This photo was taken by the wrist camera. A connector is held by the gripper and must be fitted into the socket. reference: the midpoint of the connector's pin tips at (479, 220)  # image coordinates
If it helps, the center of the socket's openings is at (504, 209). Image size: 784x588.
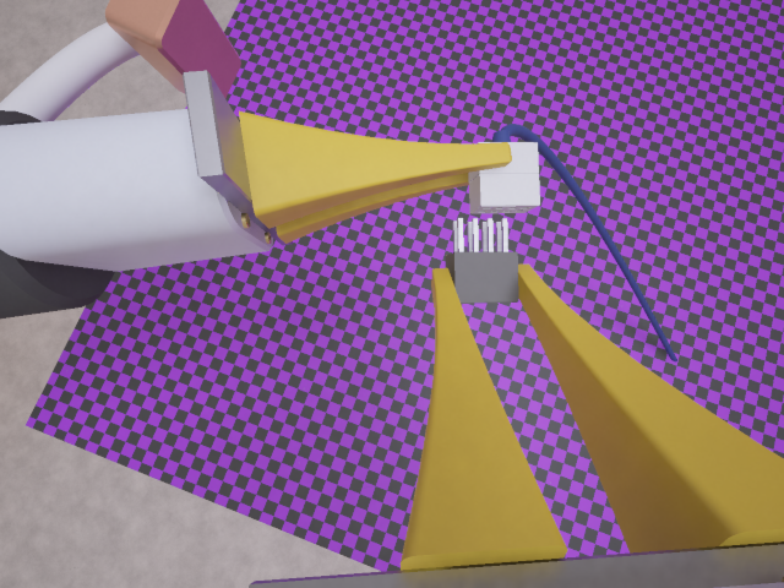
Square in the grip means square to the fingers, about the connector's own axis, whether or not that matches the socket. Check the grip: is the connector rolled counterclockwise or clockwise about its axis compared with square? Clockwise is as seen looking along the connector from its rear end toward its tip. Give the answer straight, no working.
Clockwise
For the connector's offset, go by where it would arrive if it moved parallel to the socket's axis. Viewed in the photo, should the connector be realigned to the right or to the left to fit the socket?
Right
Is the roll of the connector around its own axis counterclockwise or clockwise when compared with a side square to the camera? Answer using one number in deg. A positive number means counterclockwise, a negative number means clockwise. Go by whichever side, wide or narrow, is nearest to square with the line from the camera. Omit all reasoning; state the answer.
-20
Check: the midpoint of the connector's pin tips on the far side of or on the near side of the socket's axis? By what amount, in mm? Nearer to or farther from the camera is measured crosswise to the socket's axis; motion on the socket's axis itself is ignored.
Near side, 23 mm
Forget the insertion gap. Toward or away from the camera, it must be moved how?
Away from the camera
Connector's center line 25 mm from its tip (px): (481, 294)
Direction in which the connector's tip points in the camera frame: [-0.02, -1.00, 0.01]
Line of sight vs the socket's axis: 78°
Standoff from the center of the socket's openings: 8 mm
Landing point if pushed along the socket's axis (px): (478, 198)
